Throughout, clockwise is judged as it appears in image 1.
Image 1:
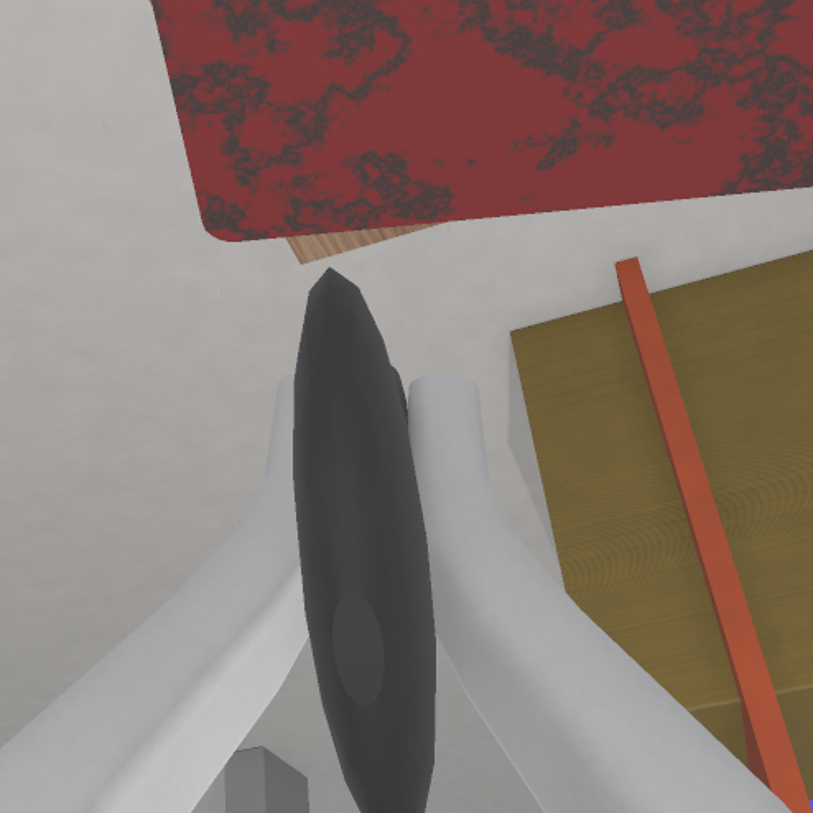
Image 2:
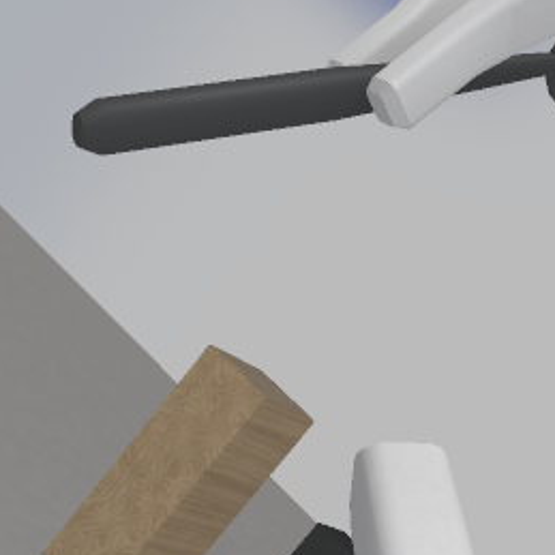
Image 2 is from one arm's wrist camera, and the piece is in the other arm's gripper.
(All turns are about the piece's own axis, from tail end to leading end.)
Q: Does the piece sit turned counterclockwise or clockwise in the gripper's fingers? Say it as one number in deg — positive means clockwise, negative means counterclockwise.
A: -9
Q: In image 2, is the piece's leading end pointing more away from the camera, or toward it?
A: Toward
